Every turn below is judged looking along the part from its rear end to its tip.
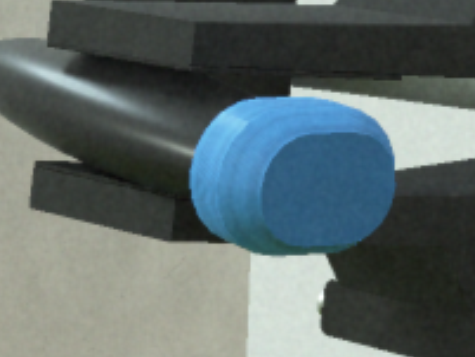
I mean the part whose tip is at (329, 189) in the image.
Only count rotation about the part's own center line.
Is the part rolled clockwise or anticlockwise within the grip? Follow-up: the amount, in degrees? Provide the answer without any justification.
clockwise, 4 degrees

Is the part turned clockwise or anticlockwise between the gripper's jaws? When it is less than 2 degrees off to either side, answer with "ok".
clockwise
